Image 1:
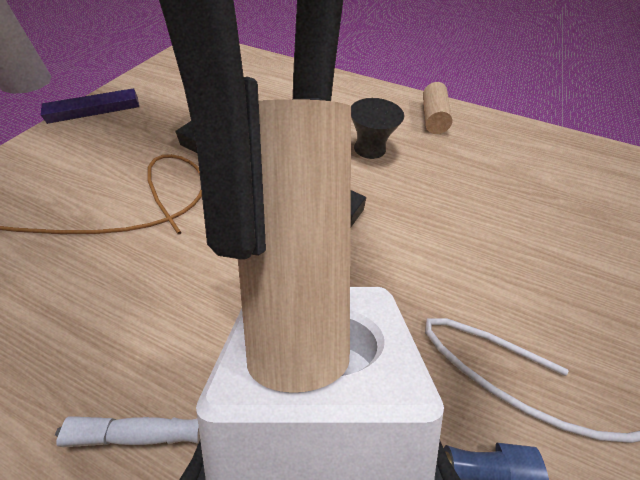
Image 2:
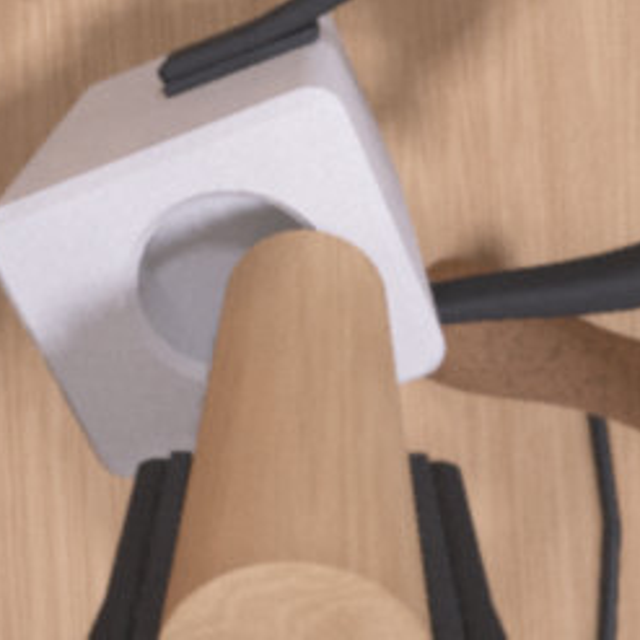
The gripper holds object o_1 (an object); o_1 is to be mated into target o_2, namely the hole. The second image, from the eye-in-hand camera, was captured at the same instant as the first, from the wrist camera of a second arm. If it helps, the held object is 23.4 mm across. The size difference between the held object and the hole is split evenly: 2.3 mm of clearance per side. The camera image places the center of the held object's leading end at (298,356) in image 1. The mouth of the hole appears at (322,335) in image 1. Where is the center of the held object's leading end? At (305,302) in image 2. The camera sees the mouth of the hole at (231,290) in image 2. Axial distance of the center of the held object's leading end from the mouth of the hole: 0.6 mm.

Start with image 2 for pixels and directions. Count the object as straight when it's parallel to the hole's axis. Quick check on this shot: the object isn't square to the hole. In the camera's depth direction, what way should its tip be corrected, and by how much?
Away from the camera, 2°
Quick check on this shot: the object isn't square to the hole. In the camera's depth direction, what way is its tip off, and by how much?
Toward the camera, 2°
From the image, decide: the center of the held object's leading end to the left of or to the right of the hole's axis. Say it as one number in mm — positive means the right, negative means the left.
+10.8
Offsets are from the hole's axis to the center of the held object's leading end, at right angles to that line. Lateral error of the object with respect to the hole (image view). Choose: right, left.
Right
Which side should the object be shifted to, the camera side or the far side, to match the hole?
The camera side, 0.8 mm.
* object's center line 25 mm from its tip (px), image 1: (294,252)
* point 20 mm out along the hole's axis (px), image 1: (322,262)
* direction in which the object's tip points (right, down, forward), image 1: [0.02, 0.97, 0.26]
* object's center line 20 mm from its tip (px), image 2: (302,399)
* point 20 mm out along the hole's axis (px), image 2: (218,380)
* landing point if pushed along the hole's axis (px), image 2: (305,300)
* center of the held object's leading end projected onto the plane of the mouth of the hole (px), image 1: (298,358)
